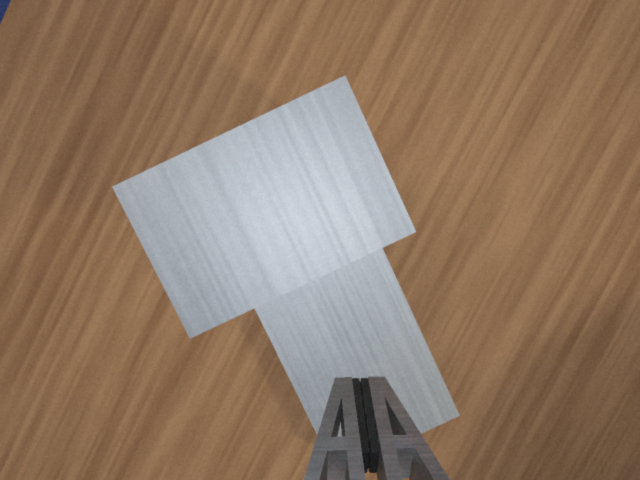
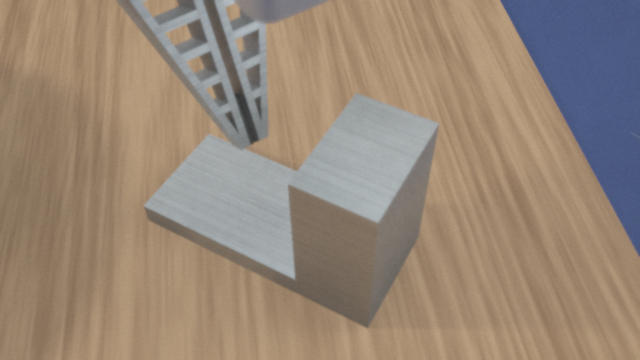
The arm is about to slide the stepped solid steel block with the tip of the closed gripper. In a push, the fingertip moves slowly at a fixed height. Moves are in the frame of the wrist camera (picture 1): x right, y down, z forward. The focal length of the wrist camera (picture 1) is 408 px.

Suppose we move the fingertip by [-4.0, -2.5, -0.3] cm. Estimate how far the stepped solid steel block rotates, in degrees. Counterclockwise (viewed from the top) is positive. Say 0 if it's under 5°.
-19
